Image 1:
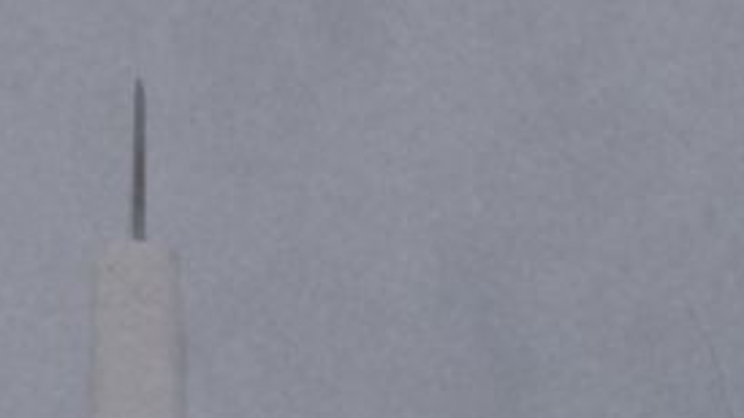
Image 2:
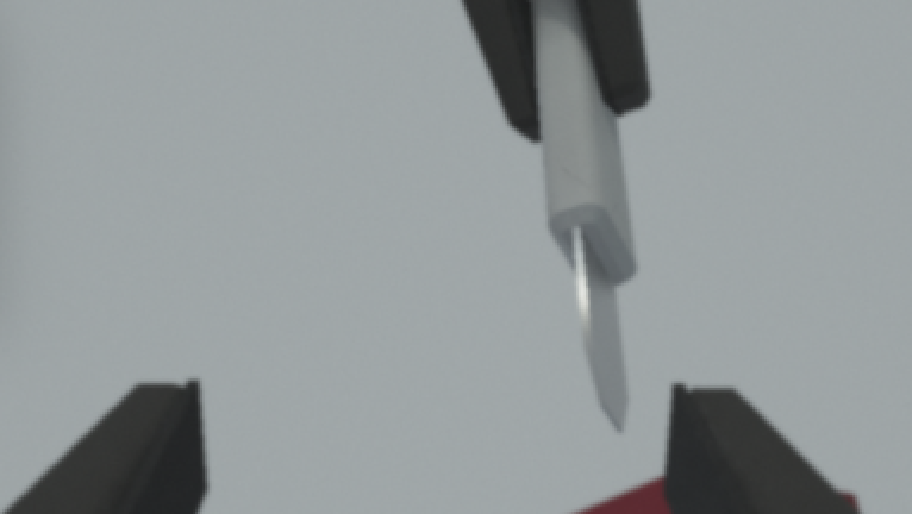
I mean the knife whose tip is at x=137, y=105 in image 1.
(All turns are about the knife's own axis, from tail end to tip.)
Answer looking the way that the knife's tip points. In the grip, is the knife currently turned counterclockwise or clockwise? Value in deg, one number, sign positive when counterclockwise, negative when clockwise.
-2

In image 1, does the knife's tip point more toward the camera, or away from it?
away
